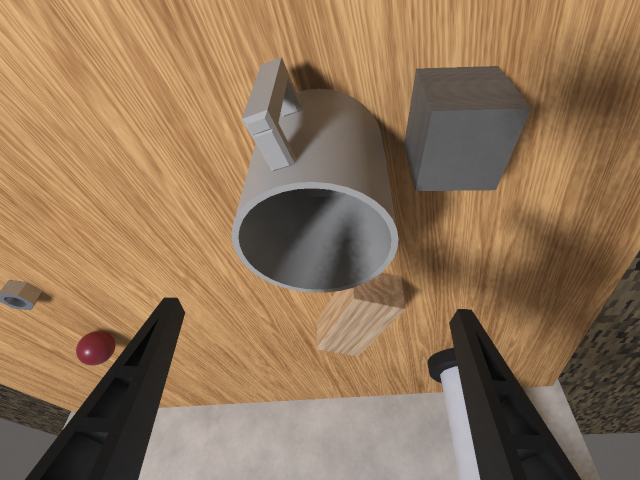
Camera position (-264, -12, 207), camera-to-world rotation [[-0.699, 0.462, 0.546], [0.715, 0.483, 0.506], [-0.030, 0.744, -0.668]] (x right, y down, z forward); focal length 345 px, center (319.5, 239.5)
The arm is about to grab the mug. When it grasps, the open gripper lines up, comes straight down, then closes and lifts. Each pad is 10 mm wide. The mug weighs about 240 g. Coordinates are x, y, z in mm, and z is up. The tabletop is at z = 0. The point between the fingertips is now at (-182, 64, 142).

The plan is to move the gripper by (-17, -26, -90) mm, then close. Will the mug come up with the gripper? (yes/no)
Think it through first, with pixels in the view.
Open fingertips: (204, 106) and (414, 114)
Their height above the table: 52 mm
Way in: clear.
The fingers overlap it by 25 mm from their tips.
Width at the pads: 14 mm
Once gripped, the pads press on it head-on.
Weight: about 240 g
Center of mass: (314, 177), 56 mm horizontally from the middle of where it's gripped
The pads can hold that.
Answer: yes

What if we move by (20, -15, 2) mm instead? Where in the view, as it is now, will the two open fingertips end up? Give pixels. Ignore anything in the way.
(118, 313) and (384, 323)

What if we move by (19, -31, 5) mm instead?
(67, 303) and (358, 314)
